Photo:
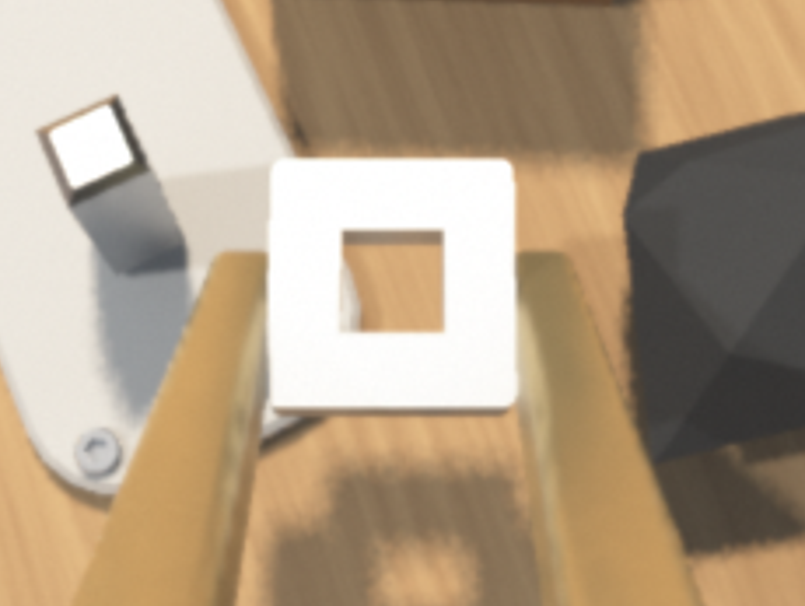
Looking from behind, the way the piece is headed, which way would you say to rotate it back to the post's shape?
Counterclockwise.

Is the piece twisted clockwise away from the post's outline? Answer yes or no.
Yes

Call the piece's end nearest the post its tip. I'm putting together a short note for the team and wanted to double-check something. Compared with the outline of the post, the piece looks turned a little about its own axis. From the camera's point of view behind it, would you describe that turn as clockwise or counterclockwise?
Clockwise

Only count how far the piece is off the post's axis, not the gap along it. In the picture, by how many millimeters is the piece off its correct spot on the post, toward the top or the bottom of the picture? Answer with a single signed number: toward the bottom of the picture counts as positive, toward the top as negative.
+12.7 mm

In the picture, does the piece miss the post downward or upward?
It misses downward in the picture.

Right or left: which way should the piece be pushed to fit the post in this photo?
It should be pushed to the left.
